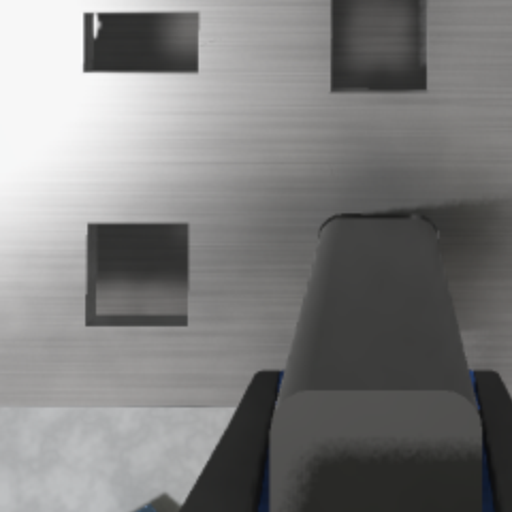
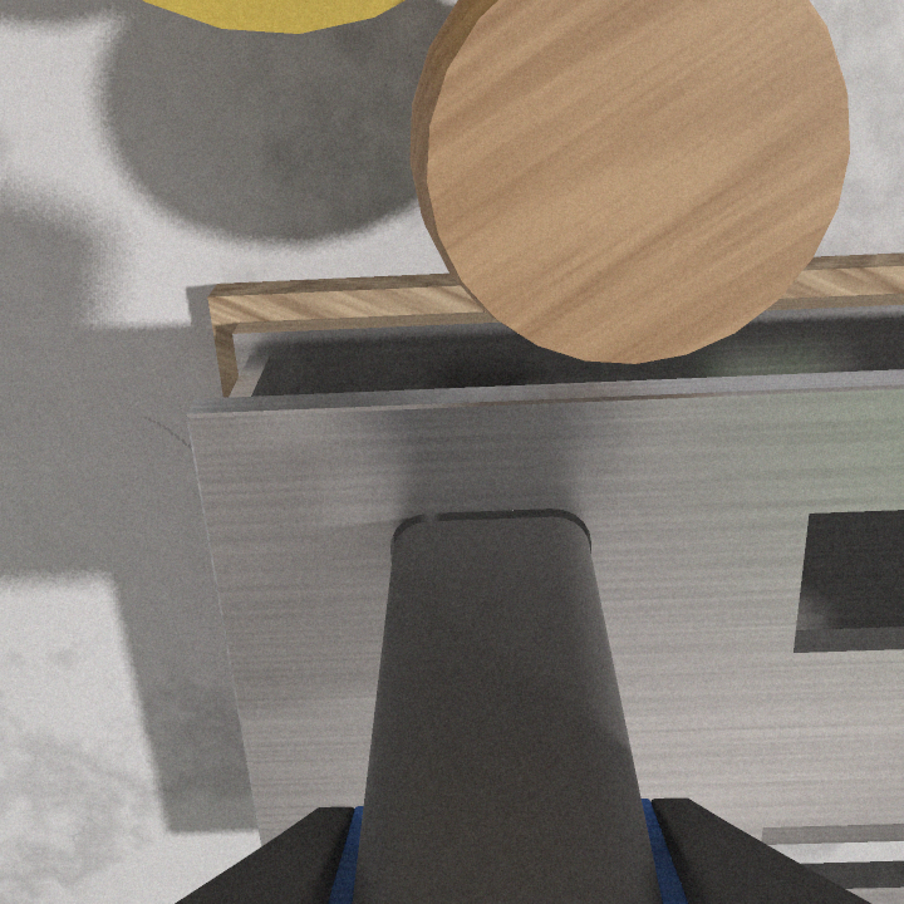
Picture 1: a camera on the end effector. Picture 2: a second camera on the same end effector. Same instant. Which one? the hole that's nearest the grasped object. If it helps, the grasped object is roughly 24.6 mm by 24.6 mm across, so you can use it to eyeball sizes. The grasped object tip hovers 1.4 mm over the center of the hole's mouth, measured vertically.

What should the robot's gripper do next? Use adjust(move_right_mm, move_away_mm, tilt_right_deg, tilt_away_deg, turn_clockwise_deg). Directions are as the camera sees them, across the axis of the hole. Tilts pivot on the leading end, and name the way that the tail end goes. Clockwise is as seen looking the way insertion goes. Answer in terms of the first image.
adjust(0.0, 0.0, 0, 0, 0)
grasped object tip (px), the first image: (378, 278)
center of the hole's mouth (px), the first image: (378, 275)
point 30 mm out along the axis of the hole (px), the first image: (377, 355)
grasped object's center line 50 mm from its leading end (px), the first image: (376, 447)
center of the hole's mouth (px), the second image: (492, 596)
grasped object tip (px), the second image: (492, 602)
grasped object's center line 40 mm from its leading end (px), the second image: (503, 843)
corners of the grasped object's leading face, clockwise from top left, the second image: (390, 522), (589, 515), (588, 676), (403, 682)
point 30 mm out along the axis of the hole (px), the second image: (499, 759)
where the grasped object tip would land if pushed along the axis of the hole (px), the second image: (492, 596)
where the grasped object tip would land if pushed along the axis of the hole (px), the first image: (378, 275)
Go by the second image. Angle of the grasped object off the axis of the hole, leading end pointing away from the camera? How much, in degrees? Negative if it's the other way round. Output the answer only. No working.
0
